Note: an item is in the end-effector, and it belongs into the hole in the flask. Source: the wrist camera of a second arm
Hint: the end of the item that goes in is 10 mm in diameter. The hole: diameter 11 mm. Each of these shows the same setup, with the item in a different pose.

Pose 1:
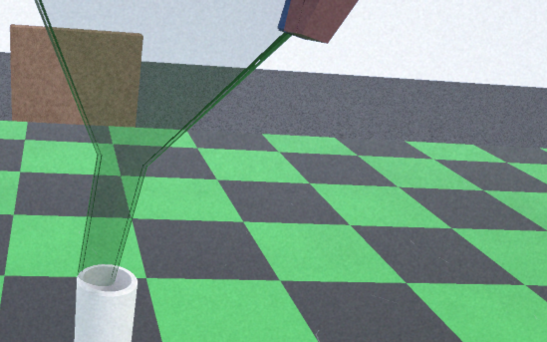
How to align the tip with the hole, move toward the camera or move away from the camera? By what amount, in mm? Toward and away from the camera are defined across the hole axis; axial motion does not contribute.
6.8 mm away
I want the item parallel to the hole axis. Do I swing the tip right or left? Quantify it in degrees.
8.4 degrees right
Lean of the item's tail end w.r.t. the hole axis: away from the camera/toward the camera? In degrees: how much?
8.5 degrees away

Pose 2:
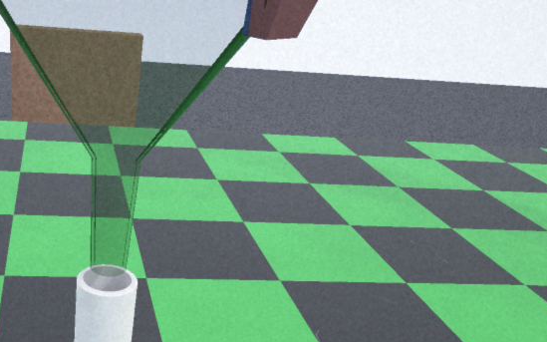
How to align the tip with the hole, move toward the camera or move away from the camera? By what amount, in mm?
0.0 mm
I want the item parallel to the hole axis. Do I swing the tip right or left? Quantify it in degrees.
0.0 degrees
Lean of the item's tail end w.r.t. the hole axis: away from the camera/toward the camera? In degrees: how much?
0.0 degrees

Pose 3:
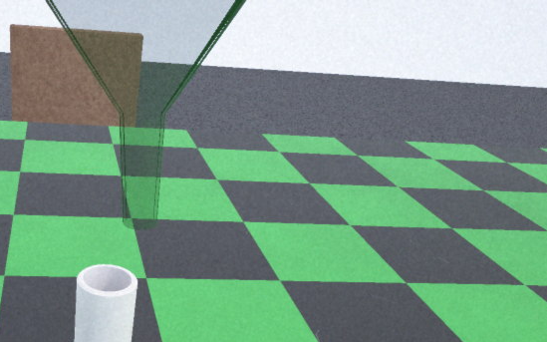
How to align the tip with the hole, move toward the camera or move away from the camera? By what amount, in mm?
12.7 mm toward
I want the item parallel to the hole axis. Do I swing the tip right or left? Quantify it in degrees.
4.3 degrees left
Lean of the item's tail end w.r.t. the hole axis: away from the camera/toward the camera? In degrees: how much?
4.3 degrees away

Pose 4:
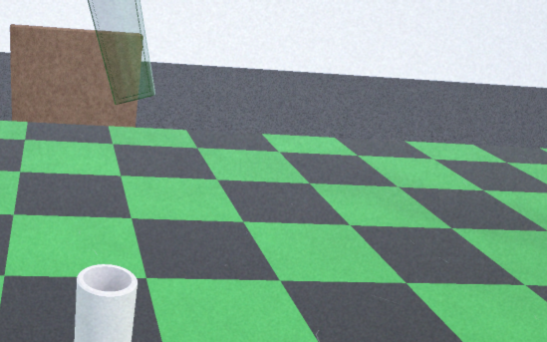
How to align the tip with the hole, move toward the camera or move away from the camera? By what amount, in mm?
2.7 mm toward
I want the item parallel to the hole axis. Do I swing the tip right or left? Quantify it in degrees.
17.8 degrees left
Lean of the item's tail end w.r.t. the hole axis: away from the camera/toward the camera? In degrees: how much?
11.7 degrees away

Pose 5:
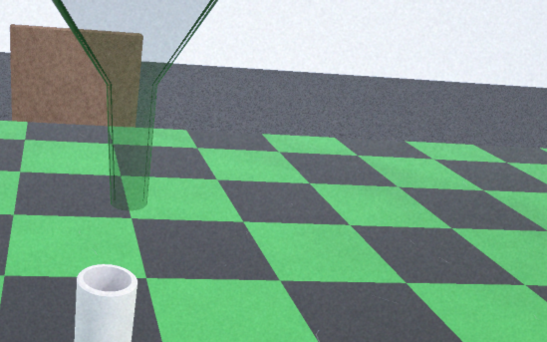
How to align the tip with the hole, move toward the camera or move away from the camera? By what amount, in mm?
6.2 mm toward
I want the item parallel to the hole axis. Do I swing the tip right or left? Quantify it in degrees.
3.5 degrees left
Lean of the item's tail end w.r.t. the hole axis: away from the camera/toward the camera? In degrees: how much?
0.8 degrees toward

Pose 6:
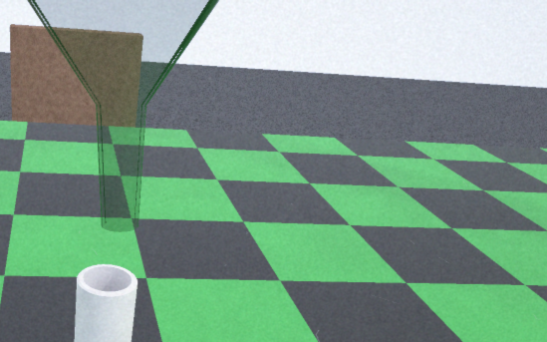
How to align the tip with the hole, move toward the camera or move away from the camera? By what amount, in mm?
2.3 mm toward
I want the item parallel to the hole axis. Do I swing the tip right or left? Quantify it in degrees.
3.8 degrees left
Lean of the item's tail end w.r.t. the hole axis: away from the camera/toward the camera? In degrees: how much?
5.3 degrees away

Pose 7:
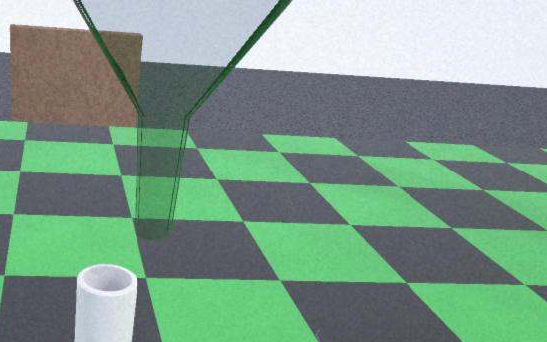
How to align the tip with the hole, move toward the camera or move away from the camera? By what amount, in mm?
1.5 mm toward
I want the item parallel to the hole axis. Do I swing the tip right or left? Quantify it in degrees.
1.1 degrees left
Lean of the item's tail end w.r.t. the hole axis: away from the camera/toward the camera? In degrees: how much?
1.1 degrees toward

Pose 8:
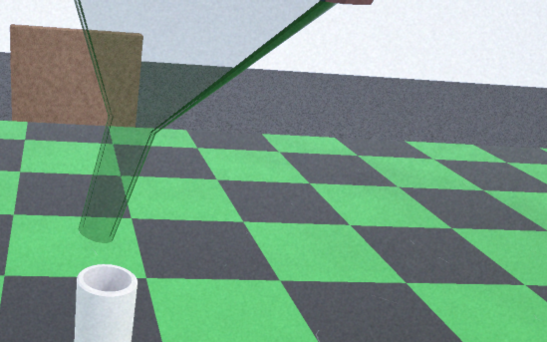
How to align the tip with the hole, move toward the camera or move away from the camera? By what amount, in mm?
3.1 mm toward
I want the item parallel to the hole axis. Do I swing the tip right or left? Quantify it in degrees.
13.7 degrees right
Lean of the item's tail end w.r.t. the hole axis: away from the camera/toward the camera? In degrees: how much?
0.5 degrees away
